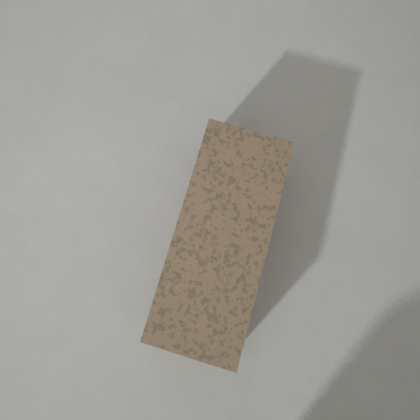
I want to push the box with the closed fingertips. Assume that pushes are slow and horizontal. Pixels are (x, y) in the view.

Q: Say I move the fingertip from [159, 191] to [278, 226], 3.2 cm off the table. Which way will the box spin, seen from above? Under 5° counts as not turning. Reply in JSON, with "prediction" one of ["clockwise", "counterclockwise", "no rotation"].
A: {"prediction": "clockwise"}
